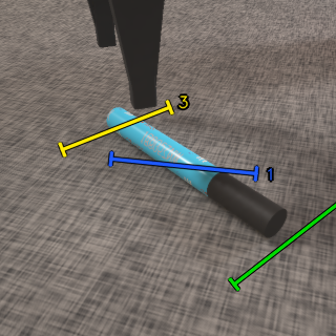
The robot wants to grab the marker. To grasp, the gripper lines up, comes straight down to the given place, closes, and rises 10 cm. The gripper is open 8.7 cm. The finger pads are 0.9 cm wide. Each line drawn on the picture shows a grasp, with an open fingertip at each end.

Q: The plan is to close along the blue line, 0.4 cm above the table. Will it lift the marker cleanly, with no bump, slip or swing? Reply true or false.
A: true
